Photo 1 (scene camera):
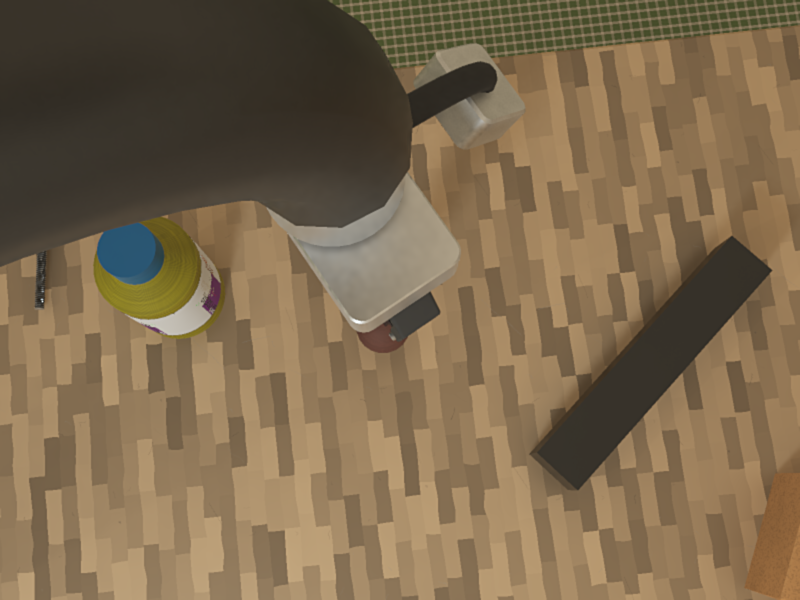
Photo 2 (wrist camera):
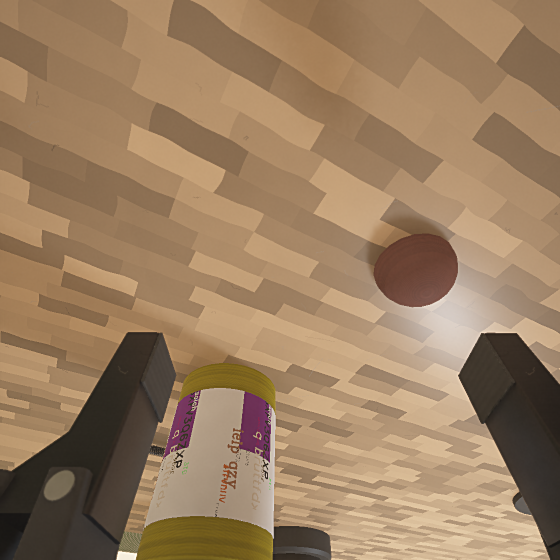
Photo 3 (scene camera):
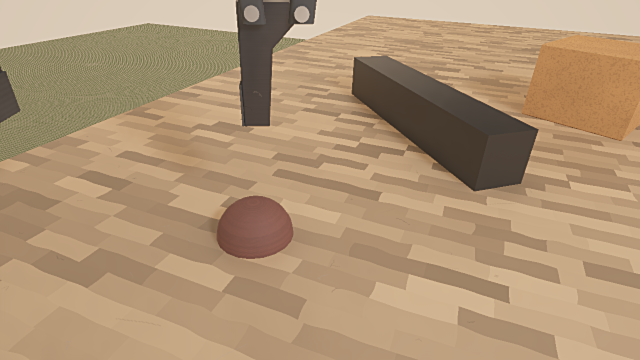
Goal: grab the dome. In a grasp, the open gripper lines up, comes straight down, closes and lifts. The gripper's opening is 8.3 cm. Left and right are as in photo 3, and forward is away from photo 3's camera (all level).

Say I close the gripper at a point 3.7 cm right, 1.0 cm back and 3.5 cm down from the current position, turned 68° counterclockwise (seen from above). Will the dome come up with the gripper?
No
